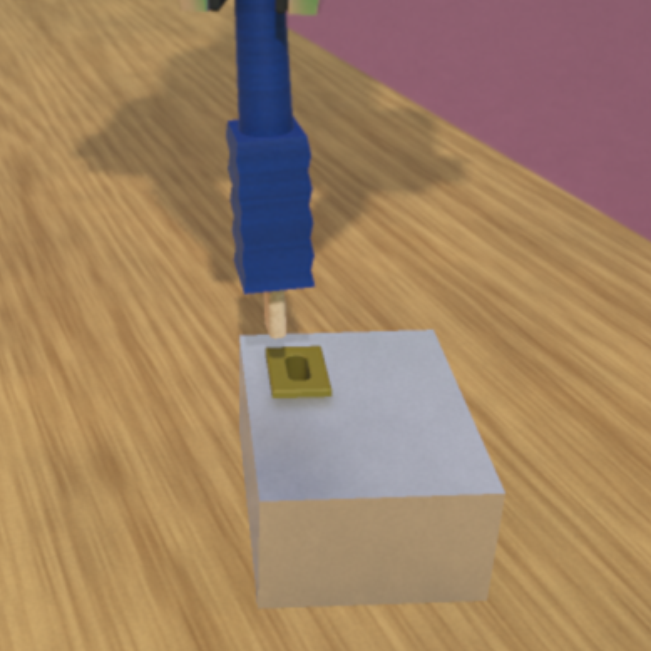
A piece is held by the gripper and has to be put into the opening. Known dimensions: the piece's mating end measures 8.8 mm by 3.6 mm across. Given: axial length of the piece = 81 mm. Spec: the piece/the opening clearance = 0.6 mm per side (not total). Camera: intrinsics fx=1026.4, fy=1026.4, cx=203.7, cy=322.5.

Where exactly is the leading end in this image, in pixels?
[275, 329]

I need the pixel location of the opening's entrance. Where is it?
[297, 367]

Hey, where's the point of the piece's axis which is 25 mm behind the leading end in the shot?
[270, 215]

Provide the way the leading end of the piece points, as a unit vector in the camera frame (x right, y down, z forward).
[0.07, 0.90, 0.43]

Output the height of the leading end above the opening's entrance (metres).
0.0101

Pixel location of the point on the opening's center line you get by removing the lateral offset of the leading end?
[299, 326]

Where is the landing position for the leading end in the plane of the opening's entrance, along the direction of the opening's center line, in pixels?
[274, 370]

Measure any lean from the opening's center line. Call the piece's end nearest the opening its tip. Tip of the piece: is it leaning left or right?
Right.

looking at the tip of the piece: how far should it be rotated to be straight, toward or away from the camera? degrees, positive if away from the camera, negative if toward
+5°

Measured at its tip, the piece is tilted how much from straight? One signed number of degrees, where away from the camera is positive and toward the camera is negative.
-5°

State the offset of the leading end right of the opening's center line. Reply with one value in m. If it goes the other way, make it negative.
-0.0049

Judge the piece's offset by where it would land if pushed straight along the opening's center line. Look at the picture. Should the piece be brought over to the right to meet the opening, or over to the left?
right

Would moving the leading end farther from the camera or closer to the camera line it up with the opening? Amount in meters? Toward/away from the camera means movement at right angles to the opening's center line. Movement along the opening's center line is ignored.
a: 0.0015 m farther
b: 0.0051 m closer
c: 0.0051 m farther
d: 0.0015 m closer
a

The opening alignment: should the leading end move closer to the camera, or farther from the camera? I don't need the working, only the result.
Farther
